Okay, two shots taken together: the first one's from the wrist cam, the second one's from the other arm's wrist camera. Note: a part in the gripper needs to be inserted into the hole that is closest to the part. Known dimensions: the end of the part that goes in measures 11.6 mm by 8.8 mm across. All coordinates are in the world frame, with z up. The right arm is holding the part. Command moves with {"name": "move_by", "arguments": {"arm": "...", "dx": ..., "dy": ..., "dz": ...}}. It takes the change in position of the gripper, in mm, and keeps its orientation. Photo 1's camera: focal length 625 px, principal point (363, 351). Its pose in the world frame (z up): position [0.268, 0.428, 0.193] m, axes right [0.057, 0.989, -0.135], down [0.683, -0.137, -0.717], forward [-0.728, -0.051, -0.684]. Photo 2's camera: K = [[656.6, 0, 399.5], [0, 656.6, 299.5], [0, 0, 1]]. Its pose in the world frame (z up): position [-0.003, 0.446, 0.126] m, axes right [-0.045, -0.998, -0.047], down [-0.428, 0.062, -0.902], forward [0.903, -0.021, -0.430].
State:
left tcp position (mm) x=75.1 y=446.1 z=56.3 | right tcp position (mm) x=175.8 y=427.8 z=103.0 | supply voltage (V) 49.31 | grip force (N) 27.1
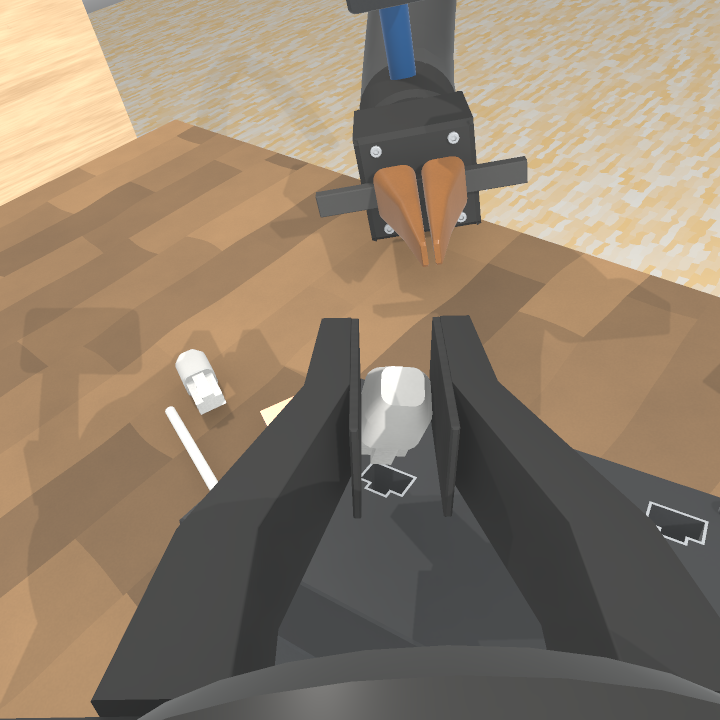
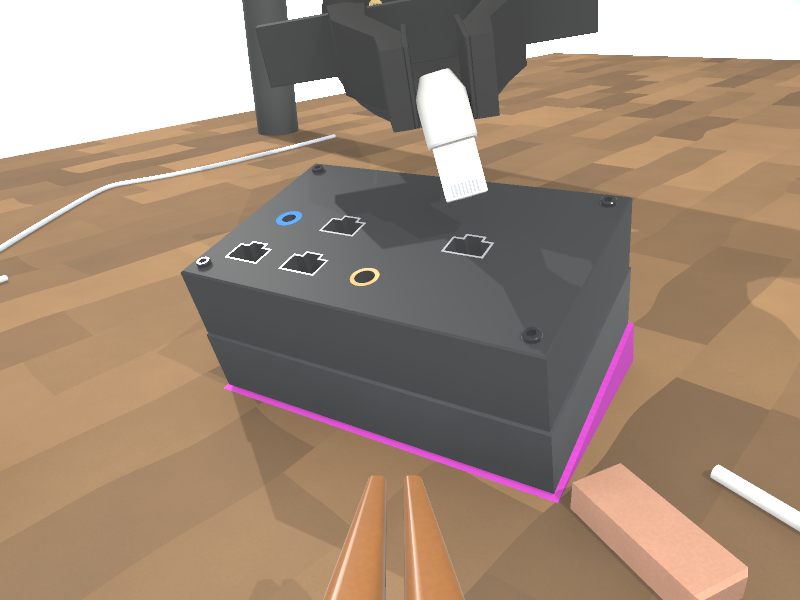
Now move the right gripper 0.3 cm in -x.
{"name": "move_by", "arguments": {"arm": "right", "dx": -3.0, "dy": 0.0, "dz": 0.0}}
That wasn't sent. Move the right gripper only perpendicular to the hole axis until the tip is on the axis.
{"name": "move_by", "arguments": {"arm": "right", "dx": -2.9, "dy": 1.9, "dz": -0.8}}
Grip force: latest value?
27.1 N
